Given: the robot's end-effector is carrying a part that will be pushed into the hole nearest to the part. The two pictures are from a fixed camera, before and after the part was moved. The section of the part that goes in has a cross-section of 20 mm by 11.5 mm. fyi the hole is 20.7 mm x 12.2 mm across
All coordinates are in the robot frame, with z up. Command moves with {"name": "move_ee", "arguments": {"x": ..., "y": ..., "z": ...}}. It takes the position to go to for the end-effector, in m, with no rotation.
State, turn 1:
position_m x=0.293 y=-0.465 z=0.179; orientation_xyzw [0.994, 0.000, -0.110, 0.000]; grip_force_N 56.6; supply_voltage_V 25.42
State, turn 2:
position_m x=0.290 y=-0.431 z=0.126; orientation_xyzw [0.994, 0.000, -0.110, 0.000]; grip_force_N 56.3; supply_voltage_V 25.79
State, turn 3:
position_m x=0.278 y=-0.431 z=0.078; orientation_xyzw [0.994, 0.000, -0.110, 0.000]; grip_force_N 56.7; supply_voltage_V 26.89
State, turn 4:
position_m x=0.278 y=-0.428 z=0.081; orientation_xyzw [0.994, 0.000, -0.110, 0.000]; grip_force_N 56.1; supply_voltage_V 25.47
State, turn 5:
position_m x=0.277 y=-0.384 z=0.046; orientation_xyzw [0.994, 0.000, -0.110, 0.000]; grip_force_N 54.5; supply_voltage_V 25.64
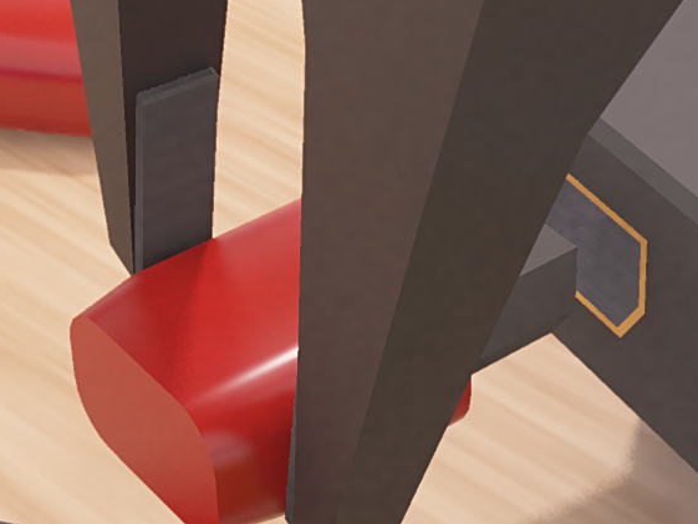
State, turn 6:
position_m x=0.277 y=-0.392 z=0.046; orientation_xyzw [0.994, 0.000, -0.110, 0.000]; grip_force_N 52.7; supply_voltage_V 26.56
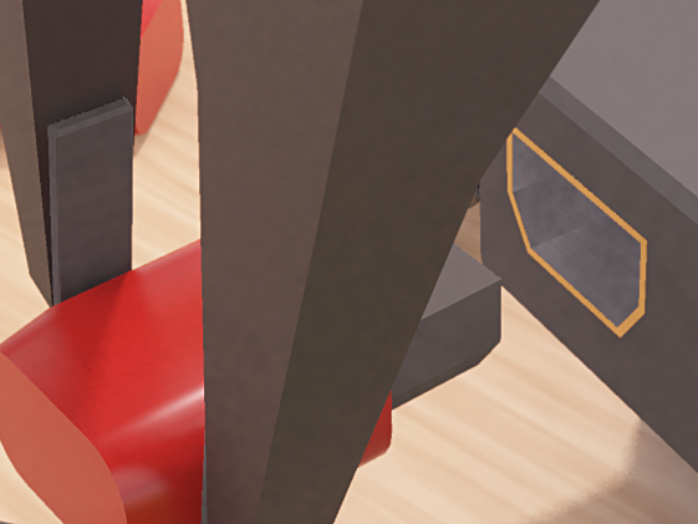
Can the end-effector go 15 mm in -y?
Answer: {"name": "move_ee", "arguments": {"x": 0.277, "y": -0.407, "z": 0.046}}
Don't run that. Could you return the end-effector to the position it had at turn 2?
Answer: {"name": "move_ee", "arguments": {"x": 0.290, "y": -0.431, "z": 0.126}}
